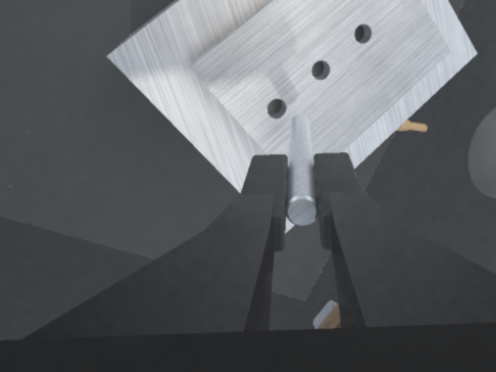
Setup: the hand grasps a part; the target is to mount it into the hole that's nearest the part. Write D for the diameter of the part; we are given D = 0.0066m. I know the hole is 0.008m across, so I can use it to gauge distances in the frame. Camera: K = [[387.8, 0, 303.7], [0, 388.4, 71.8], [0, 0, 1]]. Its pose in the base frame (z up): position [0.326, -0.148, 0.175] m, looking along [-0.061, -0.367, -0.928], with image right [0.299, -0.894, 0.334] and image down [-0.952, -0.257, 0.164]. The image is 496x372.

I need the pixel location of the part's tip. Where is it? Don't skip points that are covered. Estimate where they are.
(299, 123)

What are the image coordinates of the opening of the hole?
(277, 108)

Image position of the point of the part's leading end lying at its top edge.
(299, 115)

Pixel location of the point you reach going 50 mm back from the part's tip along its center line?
(301, 177)

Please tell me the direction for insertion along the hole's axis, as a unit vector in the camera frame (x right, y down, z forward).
[-0.33, -0.16, 0.93]

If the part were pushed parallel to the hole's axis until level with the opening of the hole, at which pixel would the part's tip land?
(287, 112)

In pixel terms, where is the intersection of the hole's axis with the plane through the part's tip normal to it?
(288, 119)

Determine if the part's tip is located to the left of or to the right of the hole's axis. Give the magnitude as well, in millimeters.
right, 4.3 mm

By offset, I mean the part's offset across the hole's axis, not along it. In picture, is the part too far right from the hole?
Yes

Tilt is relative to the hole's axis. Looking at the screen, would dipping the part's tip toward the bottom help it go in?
No

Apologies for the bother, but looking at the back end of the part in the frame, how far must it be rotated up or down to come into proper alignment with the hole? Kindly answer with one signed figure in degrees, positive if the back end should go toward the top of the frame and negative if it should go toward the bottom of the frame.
-2°

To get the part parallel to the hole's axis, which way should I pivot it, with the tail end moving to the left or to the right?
right

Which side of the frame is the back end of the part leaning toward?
Left

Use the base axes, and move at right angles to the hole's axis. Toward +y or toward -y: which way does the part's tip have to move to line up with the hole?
+y

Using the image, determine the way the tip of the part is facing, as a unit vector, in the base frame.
[0.06, -0.31, -0.95]

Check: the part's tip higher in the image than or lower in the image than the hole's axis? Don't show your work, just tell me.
lower

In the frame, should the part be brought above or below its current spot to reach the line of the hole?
Above
